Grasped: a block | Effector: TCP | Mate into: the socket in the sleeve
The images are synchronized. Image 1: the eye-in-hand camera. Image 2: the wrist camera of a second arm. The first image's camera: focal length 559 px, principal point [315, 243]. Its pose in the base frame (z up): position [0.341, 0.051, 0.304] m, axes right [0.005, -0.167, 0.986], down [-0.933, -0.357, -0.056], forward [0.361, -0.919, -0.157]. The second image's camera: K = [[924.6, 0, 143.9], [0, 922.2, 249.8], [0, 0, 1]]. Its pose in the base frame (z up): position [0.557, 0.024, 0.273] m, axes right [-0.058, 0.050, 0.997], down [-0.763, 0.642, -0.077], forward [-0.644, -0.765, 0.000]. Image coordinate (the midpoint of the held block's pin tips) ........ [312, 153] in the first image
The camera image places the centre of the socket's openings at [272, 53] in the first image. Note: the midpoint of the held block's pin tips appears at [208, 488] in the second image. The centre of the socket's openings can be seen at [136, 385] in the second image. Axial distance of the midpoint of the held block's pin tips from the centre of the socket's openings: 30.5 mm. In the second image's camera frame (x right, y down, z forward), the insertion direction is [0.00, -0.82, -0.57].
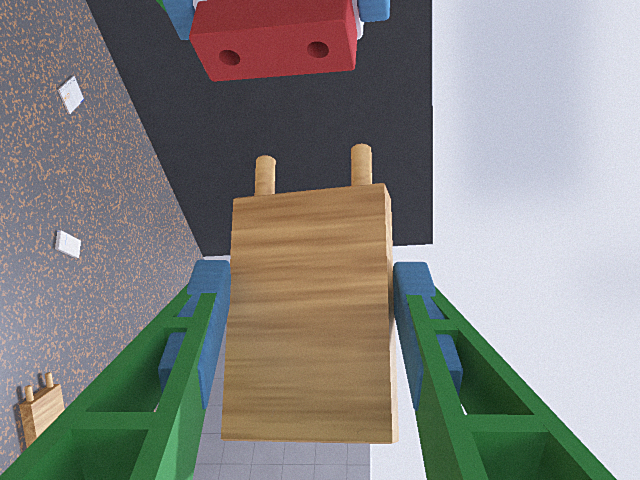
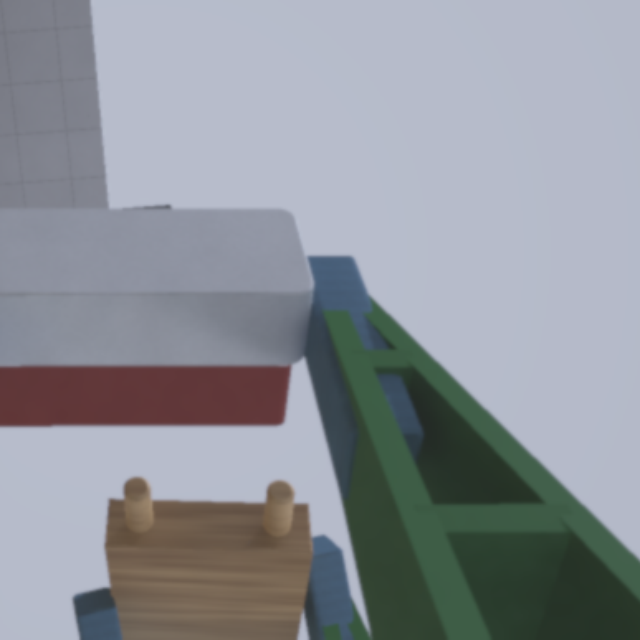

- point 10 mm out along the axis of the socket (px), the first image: [268, 81]
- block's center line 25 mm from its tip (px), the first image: [311, 244]
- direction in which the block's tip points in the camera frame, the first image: [0.01, -0.96, 0.29]
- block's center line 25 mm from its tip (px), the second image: [207, 555]
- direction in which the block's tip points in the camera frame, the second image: [-0.04, -0.72, -0.70]
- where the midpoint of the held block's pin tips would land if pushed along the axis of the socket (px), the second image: [216, 361]
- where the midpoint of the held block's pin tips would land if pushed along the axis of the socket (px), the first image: [321, 65]
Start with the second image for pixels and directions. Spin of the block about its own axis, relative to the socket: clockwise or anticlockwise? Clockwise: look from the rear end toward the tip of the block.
anticlockwise
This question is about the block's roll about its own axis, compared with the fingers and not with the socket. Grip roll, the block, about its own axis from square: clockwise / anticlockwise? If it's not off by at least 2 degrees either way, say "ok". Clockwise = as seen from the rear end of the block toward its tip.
anticlockwise
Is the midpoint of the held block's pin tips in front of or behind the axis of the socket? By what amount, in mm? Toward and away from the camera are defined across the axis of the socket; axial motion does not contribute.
behind, 6.5 mm
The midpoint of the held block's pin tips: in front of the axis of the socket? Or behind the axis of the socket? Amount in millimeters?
behind, 6.5 mm
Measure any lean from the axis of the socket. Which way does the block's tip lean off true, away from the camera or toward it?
Toward
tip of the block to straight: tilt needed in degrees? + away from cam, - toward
+10°
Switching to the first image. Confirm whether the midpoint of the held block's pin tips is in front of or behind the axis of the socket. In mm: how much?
behind, 1.3 mm
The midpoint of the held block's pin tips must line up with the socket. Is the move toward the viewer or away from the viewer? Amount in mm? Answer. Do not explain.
toward, 1.3 mm
